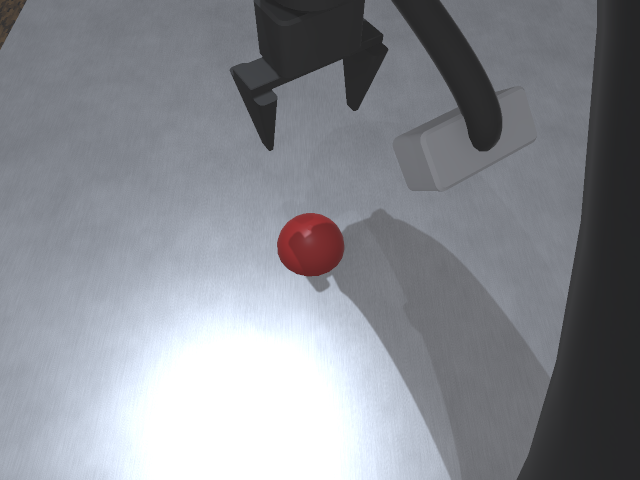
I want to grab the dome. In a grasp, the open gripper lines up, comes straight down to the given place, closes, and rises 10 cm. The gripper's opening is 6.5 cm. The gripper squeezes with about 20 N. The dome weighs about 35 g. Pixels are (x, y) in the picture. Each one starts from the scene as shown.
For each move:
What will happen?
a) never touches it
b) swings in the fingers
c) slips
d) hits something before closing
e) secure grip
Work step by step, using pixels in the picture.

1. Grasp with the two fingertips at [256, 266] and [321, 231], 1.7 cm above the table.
Way in: a finger hits the dome at [321, 223].
Answer: d

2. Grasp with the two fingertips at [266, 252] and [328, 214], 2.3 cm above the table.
Way in: clear.
The fingers overlap it by 0.7 cm from their tips.
They meet a corner or a slope.
That's too steep for friction to hold.
Answer: c
